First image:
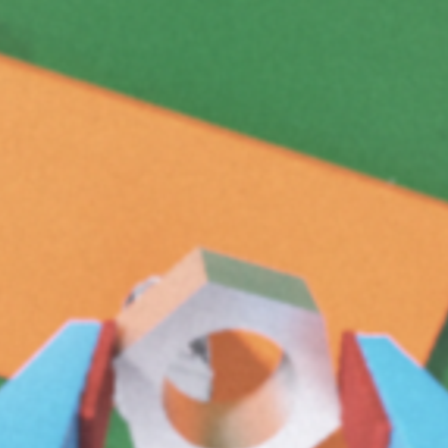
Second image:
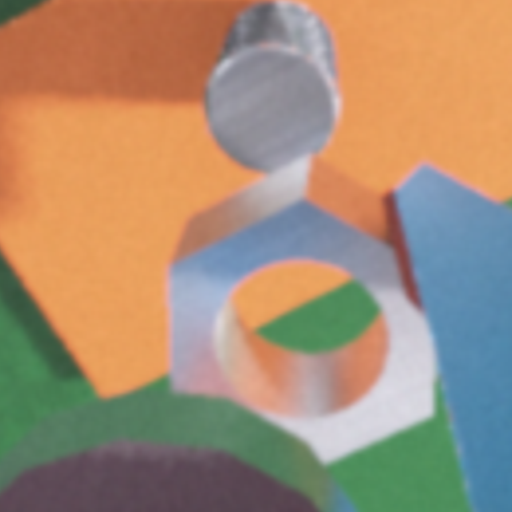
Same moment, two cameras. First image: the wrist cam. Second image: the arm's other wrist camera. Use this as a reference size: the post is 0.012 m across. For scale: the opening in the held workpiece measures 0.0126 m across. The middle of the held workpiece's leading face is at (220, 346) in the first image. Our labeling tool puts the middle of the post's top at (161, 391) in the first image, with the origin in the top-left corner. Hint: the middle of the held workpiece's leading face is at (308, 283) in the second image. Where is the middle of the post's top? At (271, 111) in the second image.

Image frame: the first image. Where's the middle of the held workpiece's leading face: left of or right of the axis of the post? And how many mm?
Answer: right, 6 mm

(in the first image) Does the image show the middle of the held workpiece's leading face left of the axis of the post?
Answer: no

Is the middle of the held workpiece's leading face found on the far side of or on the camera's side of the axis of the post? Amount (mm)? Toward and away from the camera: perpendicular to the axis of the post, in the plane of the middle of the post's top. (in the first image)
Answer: camera's side, 10 mm
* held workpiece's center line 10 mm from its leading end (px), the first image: (230, 391)
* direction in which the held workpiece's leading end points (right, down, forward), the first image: [-0.10, -0.31, 0.94]
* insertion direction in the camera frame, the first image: [-0.05, -0.30, 0.95]
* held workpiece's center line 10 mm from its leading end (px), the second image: (302, 341)
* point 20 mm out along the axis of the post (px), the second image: (260, 184)
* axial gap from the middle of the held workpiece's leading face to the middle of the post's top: 11 mm
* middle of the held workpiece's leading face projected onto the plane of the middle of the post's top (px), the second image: (309, 236)
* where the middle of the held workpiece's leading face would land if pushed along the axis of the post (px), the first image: (216, 308)

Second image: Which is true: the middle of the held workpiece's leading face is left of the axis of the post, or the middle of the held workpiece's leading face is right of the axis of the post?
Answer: right

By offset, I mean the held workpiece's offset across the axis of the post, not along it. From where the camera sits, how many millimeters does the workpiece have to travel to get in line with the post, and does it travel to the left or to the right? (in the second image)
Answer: 4 mm, to the left
